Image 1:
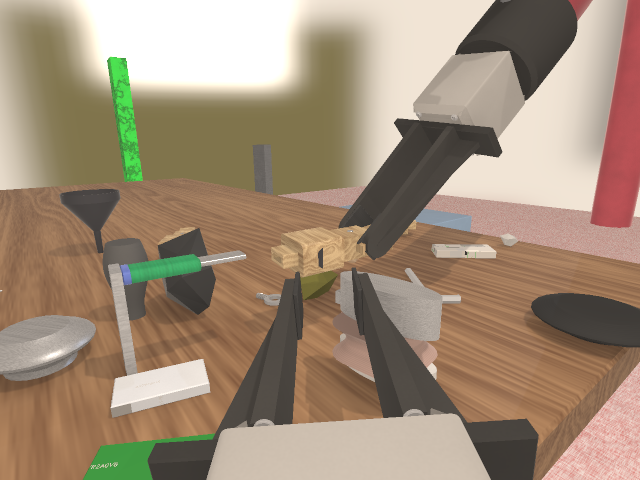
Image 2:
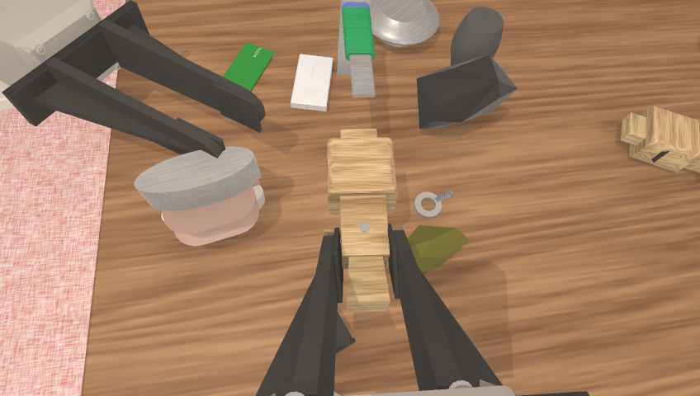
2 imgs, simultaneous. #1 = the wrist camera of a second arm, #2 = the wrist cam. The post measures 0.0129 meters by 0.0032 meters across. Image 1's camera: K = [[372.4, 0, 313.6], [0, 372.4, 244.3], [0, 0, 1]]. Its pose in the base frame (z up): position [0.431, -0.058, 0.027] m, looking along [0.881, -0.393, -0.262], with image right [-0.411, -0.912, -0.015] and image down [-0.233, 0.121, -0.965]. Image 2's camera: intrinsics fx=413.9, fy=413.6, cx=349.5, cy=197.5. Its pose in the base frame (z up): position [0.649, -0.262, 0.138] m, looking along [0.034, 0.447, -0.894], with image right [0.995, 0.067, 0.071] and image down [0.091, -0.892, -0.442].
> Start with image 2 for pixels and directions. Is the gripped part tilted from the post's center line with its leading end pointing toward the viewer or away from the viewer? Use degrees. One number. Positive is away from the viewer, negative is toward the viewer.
2
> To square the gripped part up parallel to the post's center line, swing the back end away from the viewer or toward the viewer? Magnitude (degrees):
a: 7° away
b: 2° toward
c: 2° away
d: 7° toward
c
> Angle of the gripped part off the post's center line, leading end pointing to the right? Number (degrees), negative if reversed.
1
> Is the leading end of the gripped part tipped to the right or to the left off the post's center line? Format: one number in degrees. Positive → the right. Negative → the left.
1
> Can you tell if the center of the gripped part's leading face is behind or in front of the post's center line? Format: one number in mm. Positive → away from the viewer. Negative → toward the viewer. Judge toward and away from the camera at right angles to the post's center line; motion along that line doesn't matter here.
4.5
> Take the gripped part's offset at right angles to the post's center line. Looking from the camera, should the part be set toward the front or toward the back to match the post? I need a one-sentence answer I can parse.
It should be set toward the front.
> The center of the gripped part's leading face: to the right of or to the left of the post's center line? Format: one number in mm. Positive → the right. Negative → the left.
-4.9
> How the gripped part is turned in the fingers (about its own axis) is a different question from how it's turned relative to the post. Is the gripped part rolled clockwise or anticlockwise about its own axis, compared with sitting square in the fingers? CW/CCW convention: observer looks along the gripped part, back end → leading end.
Clockwise
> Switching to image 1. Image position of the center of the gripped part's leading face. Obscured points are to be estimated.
(277, 258)
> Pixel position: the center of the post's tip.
(242, 254)
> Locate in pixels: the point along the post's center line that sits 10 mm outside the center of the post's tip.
(257, 252)
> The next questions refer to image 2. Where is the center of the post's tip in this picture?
(363, 95)
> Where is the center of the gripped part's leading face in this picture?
(358, 134)
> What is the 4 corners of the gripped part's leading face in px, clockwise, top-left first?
(340, 128), (376, 128), (375, 139), (340, 139)
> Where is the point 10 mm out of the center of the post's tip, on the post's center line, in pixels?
(365, 109)
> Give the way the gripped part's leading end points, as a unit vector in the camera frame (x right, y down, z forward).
[-0.03, -0.88, 0.47]
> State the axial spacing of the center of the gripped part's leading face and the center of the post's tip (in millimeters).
22.3 mm
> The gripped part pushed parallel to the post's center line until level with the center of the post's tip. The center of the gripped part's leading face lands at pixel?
(355, 101)
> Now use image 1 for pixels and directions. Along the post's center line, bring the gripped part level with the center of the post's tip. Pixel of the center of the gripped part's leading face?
(245, 263)
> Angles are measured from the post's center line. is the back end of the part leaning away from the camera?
no
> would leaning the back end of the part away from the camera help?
yes
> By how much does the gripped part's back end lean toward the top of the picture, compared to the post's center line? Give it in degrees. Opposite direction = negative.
1
